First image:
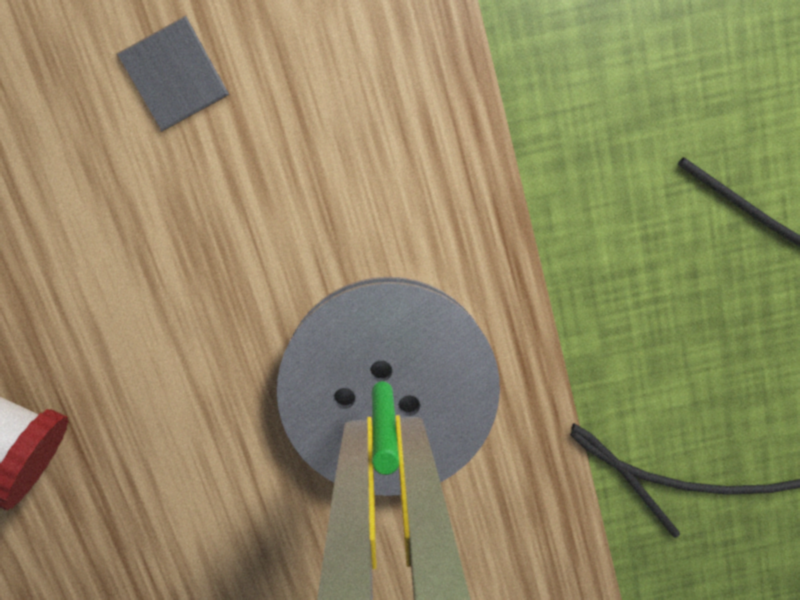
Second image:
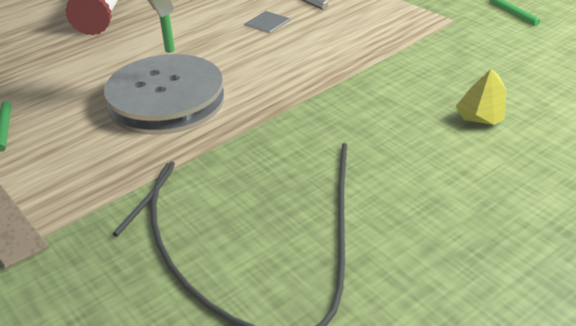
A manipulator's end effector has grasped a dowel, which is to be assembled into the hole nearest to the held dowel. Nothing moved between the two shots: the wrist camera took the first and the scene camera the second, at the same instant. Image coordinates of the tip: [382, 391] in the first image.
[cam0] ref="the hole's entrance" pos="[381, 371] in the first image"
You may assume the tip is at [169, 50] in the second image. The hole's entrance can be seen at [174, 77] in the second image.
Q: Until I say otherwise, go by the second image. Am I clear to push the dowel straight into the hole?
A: Yes. It's lined up and straight, so push it straight in.
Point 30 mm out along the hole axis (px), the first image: [383, 407]
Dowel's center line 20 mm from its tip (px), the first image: [383, 418]
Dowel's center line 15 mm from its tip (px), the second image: [166, 26]
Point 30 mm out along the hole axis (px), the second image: [166, 31]
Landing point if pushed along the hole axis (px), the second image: [174, 77]
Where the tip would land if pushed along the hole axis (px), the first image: [381, 370]
